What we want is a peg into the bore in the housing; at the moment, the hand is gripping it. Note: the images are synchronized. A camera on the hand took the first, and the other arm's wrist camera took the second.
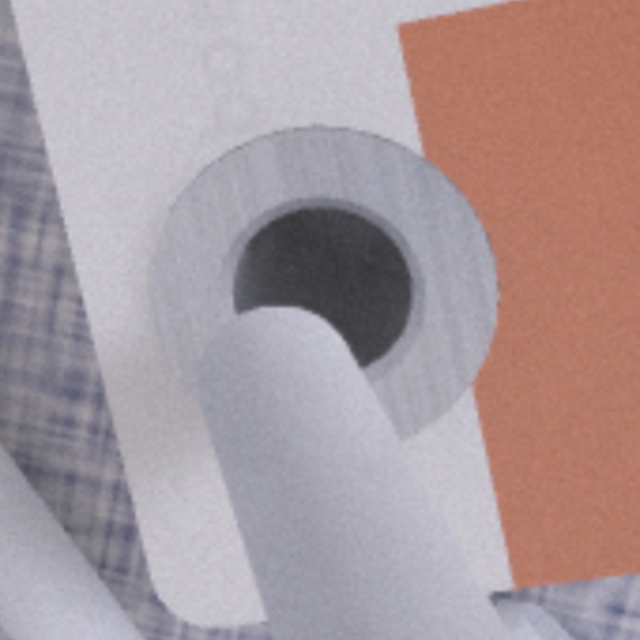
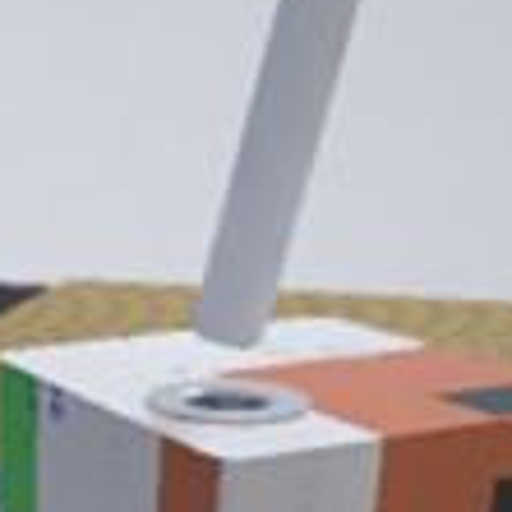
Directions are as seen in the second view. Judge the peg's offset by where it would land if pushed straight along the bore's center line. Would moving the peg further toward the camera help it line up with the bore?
No
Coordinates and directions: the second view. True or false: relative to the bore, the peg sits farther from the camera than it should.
False
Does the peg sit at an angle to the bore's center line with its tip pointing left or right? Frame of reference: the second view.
Left
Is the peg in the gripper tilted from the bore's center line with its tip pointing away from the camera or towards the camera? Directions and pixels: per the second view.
Towards
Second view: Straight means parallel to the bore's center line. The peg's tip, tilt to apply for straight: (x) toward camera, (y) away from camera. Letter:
y
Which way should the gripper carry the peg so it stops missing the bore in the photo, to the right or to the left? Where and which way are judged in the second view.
It should carry it to the right.
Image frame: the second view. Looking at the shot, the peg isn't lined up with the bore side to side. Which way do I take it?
Right
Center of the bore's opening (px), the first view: (320, 296)
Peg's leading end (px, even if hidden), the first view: (272, 374)
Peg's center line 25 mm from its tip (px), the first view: (316, 475)
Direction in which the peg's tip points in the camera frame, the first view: [0.04, -0.24, 0.97]
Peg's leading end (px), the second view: (223, 343)
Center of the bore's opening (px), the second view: (226, 398)
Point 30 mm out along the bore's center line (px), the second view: (238, 230)
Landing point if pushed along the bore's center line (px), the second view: (219, 404)
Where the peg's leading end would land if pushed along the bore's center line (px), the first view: (285, 335)
